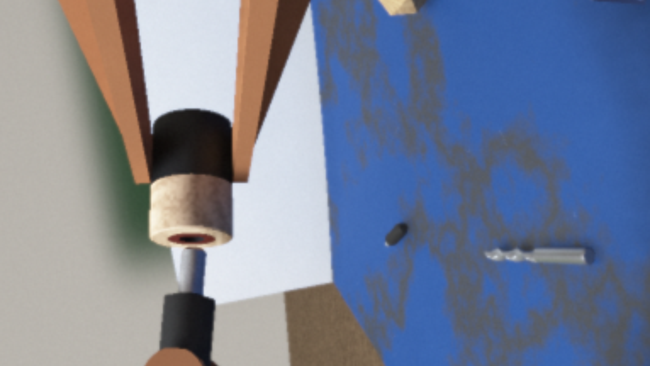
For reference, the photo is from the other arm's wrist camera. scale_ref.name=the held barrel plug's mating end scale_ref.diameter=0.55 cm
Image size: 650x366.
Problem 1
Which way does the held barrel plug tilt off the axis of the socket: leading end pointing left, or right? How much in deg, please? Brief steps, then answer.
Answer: Leading end at [194, 248]
20 mm back along its center line: [186, 340]
If it were straight, that would be at [193, 341]
The difference has a component of 7.7 px left
At about 4.75 px/mm, that's 7.7 / 4.75 = 1.6 mm
Its back end leans asin(1.6 / 20) = 5° that way, so its leading end points right
=> Right, 5 degrees
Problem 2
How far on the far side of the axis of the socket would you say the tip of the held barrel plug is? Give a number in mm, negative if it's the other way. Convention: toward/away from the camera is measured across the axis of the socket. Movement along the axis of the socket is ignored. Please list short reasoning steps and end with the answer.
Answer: Leading end at [194, 248], socket at [191, 239]
Gap along the axis ≈ 3.2 mm
Pushed straight in, it lands at [194, 234]
Its miss has a component of 4.2 px toward the camera
Scale that way ≈ 1.15 px/mm
Offset = 4.2 / 1.15 = 3.7 mm
=> -3.7
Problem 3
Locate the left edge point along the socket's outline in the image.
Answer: [178, 238]
